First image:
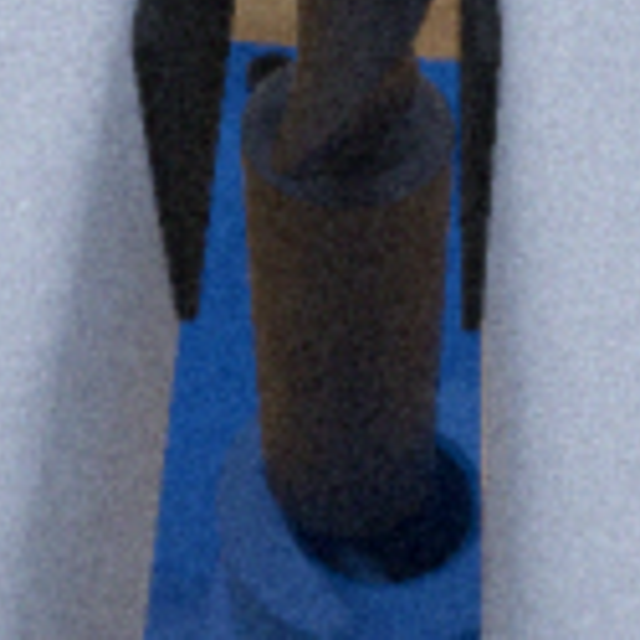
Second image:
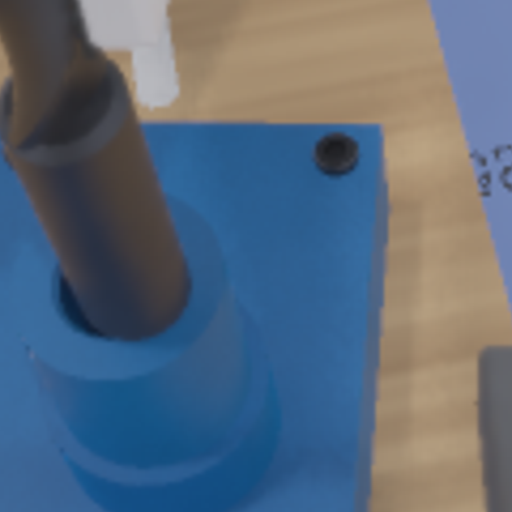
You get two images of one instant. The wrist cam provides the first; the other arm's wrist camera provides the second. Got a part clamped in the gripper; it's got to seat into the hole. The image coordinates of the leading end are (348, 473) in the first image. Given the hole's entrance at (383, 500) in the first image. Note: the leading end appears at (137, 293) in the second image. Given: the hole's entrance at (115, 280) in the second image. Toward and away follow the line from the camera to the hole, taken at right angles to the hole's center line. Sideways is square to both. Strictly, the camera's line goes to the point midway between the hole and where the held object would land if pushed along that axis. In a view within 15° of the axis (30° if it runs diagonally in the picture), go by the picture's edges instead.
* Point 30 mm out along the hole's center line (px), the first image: (393, 273)
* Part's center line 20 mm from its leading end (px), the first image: (347, 311)
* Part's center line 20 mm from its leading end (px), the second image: (99, 201)
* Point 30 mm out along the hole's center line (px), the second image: (53, 114)
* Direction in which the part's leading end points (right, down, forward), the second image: [0.00, 0.38, 0.93]
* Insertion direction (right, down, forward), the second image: [0.01, 0.44, 0.90]
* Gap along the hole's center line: 0.5 mm
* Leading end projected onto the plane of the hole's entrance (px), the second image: (138, 295)
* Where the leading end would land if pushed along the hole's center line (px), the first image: (348, 476)

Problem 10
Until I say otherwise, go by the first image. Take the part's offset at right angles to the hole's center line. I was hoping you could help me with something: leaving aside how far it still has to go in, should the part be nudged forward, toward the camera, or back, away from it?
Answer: forward

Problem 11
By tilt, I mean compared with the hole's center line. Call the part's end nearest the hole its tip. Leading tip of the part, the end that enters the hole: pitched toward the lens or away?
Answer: Toward the lens

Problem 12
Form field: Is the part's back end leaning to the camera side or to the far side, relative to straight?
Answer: The back end leans 4° to the far side.

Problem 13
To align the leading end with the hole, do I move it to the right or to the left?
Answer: Right
